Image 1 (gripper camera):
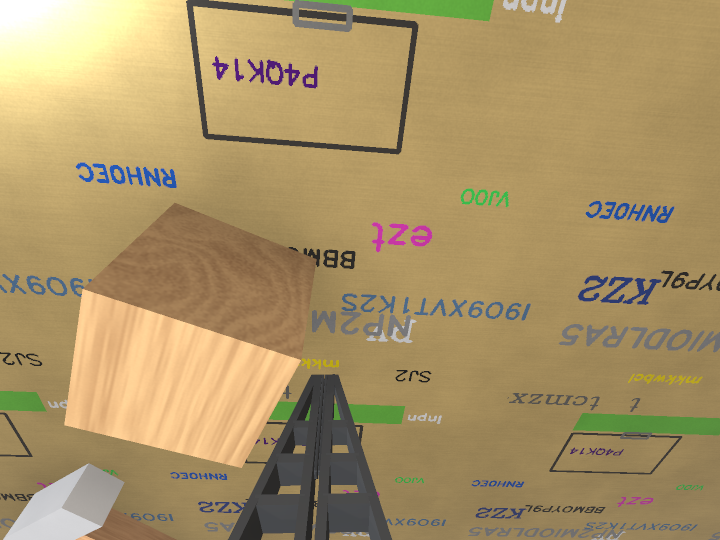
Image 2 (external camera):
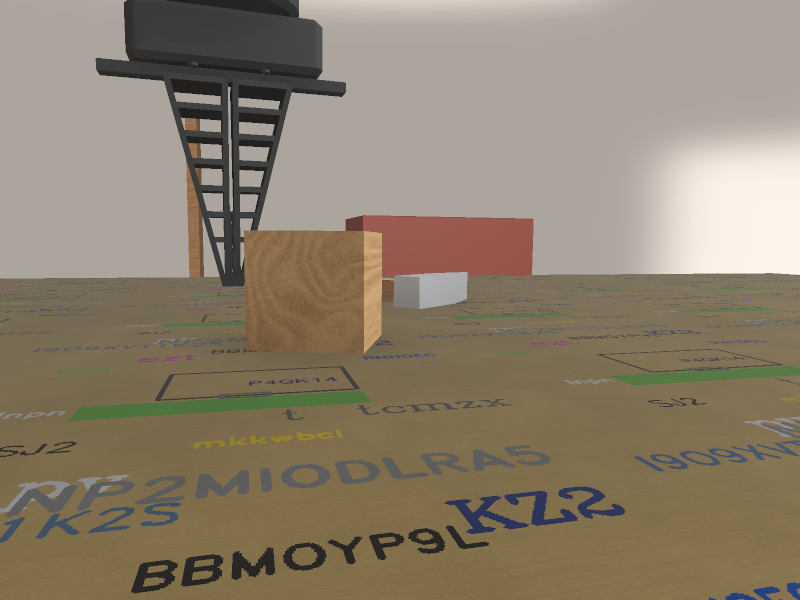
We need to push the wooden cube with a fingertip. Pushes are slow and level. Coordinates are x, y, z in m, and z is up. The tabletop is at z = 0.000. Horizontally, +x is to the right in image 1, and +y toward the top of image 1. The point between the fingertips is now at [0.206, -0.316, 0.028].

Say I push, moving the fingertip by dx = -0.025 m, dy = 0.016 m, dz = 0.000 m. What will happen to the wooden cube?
It slides along with almost no turn.
